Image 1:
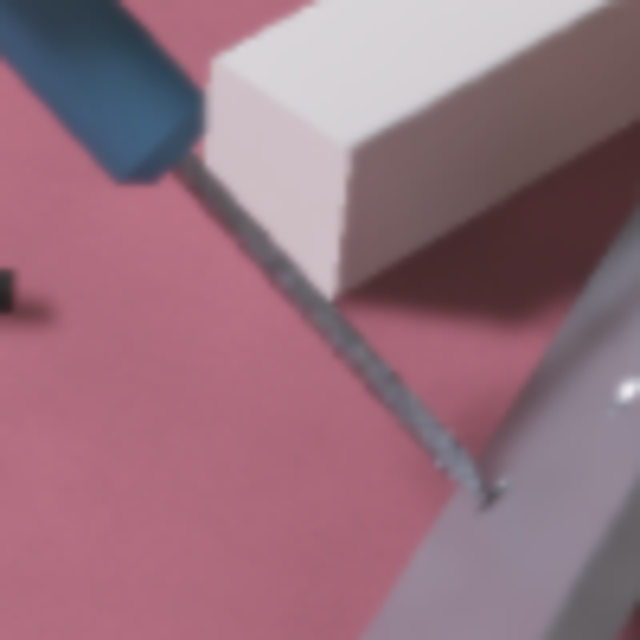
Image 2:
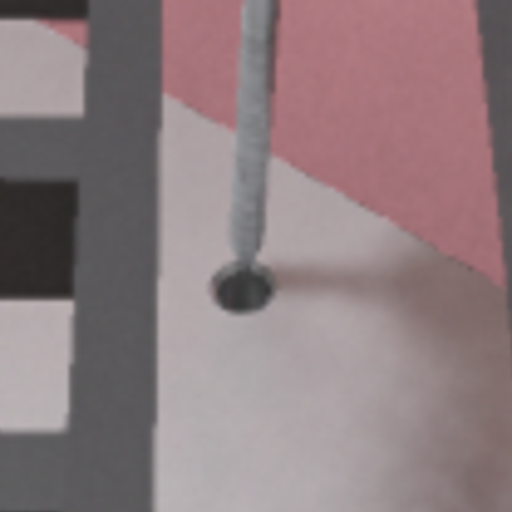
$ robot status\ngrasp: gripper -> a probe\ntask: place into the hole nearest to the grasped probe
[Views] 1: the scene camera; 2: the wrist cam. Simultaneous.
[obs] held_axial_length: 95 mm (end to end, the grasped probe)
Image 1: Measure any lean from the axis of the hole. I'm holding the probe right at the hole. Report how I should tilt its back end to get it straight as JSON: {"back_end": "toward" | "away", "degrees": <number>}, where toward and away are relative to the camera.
{"back_end": "toward", "degrees": 5.7}
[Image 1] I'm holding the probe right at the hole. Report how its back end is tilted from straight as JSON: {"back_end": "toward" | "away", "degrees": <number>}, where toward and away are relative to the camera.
{"back_end": "away", "degrees": 5.7}
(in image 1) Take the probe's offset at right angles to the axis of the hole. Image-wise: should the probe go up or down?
Up
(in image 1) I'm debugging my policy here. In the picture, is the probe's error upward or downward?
Downward
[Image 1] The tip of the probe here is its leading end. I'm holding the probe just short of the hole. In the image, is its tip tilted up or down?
Down
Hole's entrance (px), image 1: (497, 491)
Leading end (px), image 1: (487, 498)
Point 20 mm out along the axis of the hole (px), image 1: (312, 314)
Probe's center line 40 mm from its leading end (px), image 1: (137, 113)
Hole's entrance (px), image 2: (243, 286)
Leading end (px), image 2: (244, 274)
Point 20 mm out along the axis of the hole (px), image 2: (225, 74)
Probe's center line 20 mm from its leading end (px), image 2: (256, 75)
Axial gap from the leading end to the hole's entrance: 0.2 mm
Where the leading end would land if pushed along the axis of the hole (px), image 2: (244, 276)
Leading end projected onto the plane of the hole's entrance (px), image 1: (489, 499)
